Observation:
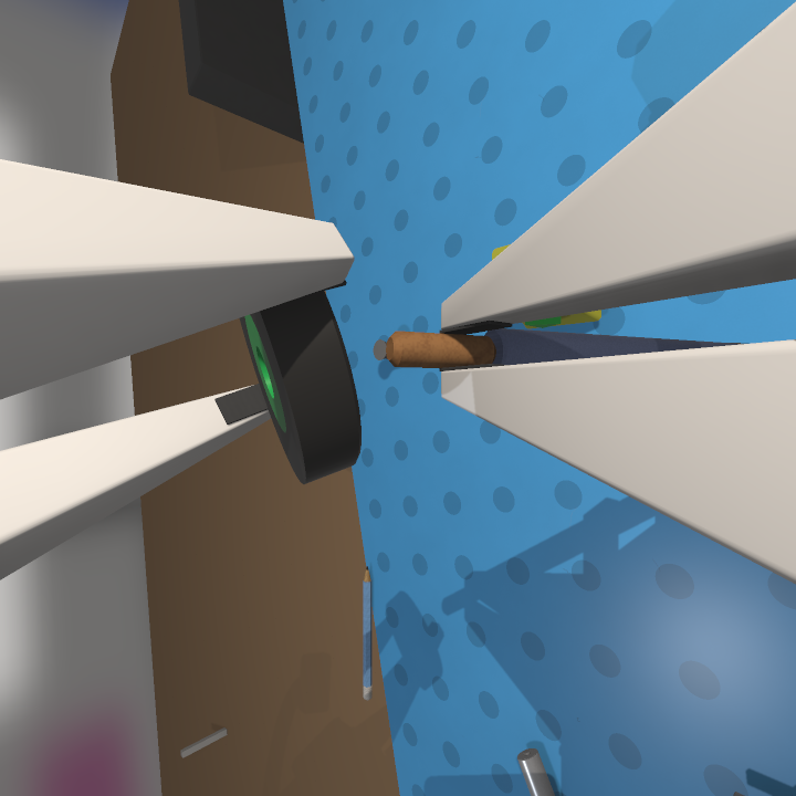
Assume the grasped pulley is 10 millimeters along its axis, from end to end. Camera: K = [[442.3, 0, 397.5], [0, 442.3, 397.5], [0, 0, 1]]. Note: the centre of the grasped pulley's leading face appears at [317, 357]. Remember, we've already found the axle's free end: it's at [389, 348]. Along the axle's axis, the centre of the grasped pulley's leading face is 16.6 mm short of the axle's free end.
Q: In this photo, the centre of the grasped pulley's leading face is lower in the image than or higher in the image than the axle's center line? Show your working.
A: Leading end at [317, 357], axle at [389, 348]
Gap along the axis ≈ 16.6 mm
Pushed straight on, it lands at [395, 360]
Its miss has a component of 11.1 px down in the image
Scale that way ≈ 4.66 px/mm
Offset = 11.1 / 4.66 = 2.4 mm
Final answer: Lower

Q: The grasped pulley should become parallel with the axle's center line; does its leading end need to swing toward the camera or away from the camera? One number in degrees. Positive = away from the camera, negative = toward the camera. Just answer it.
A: -3

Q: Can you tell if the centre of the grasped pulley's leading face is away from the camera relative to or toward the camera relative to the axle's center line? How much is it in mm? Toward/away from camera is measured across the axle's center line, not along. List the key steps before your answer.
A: Leading end at [317, 357], axle at [389, 348]
Gap along the axis ≈ 16.6 mm
Pushed straight on, it lands at [395, 360]
Its miss has a component of 6.4 px toward the camera
Scale that way ≈ 1.56 px/mm
Offset = 6.4 / 1.56 = 4.1 mm
Final answer: Toward, 4.1 mm
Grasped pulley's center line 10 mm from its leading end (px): [267, 371]
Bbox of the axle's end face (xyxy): [386, 337, 393, 360]
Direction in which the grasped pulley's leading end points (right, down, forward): [0.89, -0.30, 0.35]
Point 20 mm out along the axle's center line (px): [297, 345]
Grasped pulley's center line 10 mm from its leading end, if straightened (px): [264, 356]
